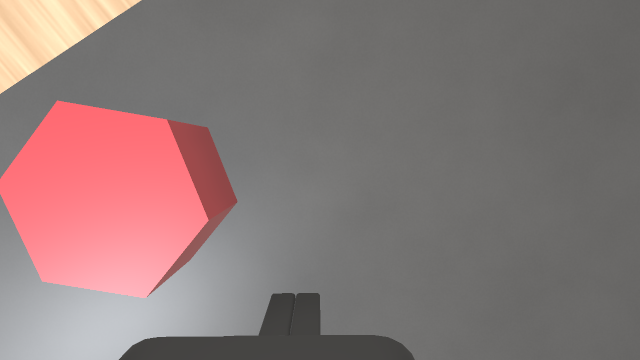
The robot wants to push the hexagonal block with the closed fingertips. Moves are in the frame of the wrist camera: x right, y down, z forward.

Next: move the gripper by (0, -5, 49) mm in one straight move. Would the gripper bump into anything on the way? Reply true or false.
true

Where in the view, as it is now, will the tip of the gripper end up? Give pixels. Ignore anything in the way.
(302, 264)
